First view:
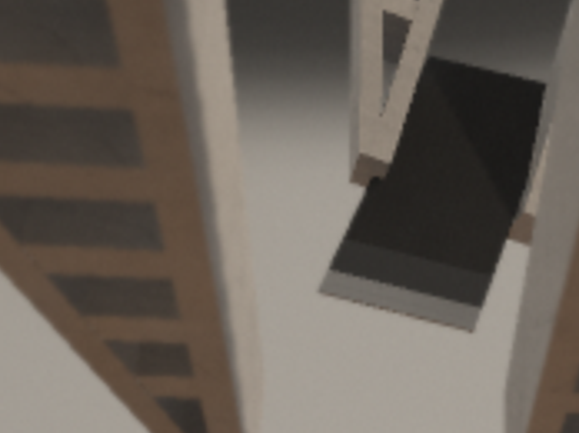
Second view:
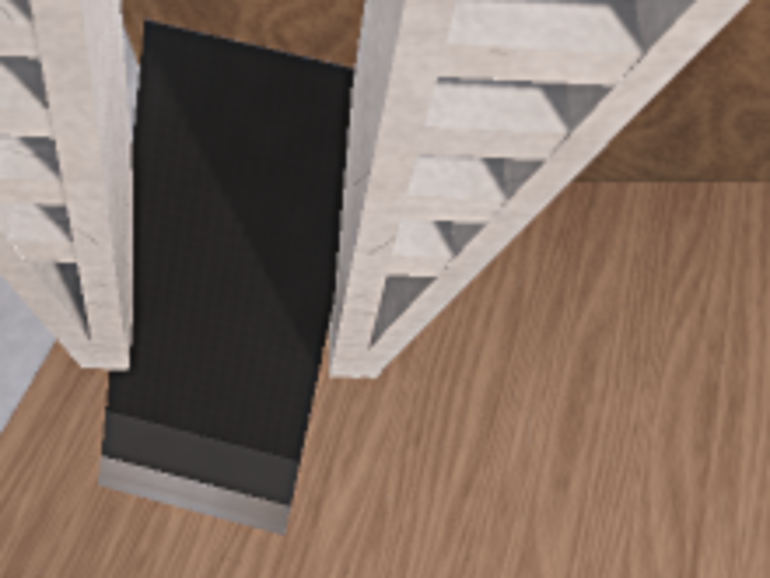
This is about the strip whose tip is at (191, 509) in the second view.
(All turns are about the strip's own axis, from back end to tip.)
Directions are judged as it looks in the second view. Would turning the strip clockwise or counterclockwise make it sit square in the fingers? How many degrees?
Counterclockwise, 13.7°
